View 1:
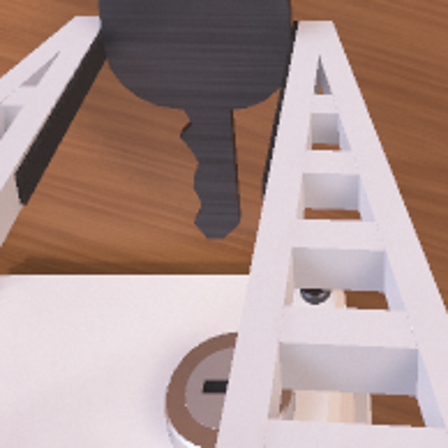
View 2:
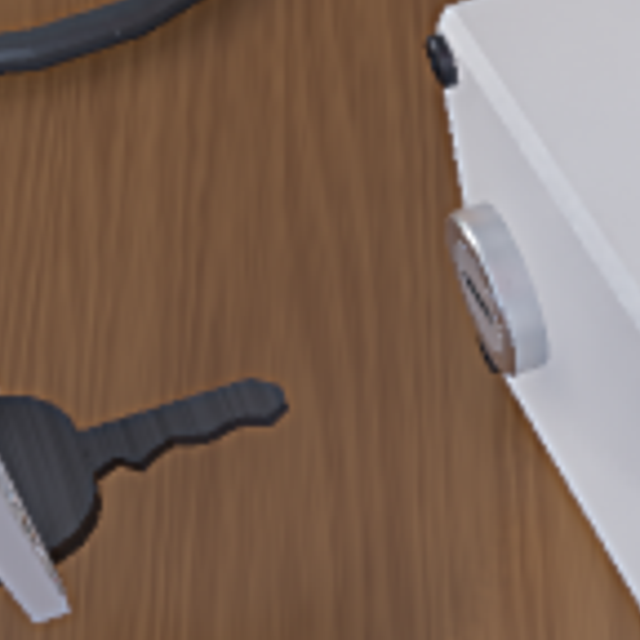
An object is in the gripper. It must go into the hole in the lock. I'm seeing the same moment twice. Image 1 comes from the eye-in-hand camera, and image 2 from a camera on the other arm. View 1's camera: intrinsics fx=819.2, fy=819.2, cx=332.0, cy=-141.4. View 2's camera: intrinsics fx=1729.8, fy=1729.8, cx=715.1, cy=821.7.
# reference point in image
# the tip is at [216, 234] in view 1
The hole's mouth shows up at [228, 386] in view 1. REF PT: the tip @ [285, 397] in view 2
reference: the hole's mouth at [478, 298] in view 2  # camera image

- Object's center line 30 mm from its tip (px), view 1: [201, 71]
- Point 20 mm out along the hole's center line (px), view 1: [213, 291]
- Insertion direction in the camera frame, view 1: [0.07, 0.94, 0.34]
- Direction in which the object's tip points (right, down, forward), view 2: [0.91, -0.35, 0.20]
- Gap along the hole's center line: 26.5 mm
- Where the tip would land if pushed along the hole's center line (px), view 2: [482, 323]
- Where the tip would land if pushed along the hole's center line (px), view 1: [235, 360]

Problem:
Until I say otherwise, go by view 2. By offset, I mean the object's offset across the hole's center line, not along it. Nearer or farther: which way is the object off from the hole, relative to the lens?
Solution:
Farther

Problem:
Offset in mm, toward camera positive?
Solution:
-3.5 mm

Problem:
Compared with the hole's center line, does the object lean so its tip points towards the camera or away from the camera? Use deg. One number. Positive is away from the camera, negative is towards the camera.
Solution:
-1

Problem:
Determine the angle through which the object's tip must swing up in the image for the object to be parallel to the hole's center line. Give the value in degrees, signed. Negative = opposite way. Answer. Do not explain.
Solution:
+3

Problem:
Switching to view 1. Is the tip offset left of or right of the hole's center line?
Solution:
Right

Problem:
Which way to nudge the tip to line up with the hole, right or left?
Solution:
Left

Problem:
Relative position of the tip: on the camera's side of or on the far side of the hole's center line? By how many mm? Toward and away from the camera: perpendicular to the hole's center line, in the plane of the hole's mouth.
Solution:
Far side, 4.3 mm

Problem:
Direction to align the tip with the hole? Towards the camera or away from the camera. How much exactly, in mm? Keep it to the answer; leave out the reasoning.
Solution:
Towards, 4.3 mm
